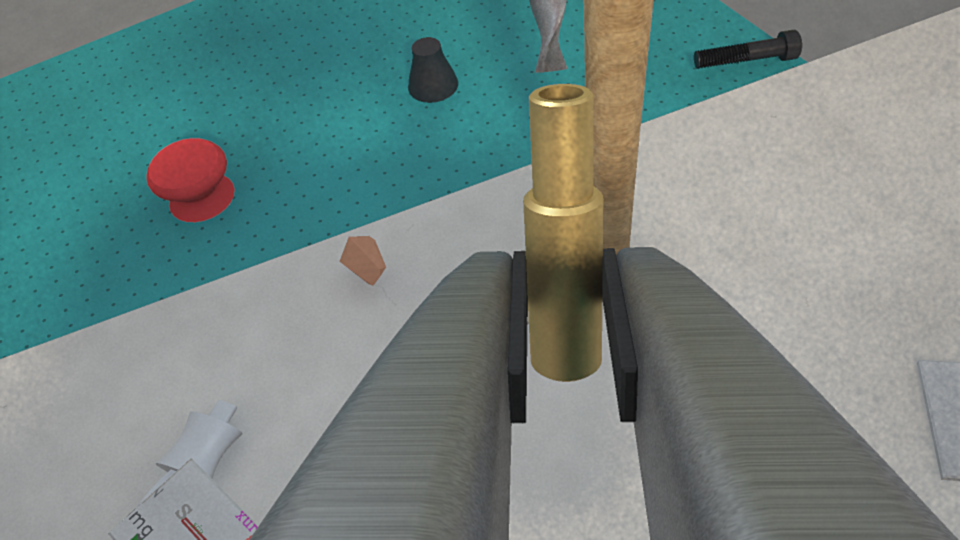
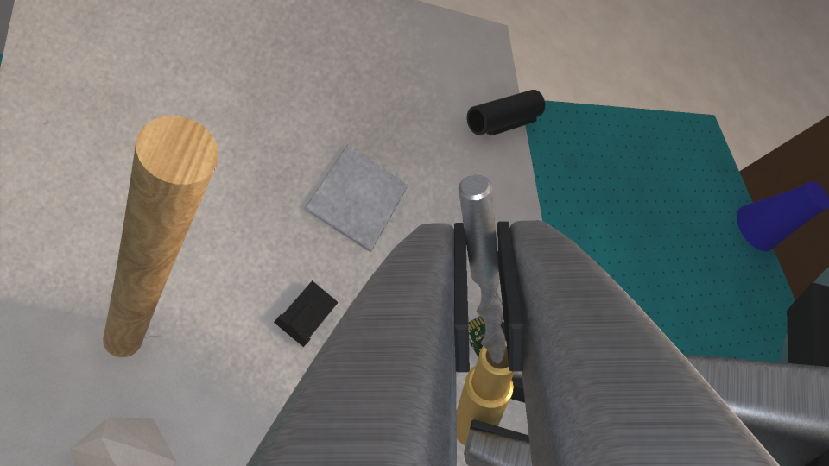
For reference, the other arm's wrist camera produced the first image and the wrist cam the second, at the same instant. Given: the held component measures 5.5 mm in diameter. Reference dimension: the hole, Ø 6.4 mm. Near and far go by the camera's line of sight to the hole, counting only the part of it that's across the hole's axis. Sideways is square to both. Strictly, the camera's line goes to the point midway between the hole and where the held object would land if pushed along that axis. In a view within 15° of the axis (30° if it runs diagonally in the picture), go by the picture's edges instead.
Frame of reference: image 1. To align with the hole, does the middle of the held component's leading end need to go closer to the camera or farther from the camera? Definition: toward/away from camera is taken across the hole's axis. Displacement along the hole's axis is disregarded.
closer
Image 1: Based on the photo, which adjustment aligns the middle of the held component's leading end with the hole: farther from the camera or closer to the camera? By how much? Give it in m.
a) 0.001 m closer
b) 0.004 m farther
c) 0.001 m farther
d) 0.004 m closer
a
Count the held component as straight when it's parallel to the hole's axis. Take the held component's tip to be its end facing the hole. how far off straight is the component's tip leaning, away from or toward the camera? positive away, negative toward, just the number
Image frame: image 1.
-11.8°
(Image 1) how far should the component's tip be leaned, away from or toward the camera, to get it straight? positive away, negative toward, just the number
+11.8°
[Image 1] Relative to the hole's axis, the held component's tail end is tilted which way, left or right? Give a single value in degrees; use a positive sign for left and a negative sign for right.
1.4
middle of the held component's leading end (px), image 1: (551, 70)
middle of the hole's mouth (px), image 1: (561, 93)
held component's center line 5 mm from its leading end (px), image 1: (549, 33)
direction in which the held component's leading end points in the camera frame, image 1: [0.08, 0.95, 0.31]
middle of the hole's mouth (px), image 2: (499, 356)
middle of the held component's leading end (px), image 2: (494, 353)
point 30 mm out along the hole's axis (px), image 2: (523, 289)
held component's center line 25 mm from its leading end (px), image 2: (487, 295)
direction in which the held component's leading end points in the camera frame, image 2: [0.14, 0.60, 0.78]
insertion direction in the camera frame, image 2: [-0.06, 0.58, 0.81]
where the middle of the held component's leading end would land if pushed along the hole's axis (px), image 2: (492, 359)
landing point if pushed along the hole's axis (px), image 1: (551, 90)
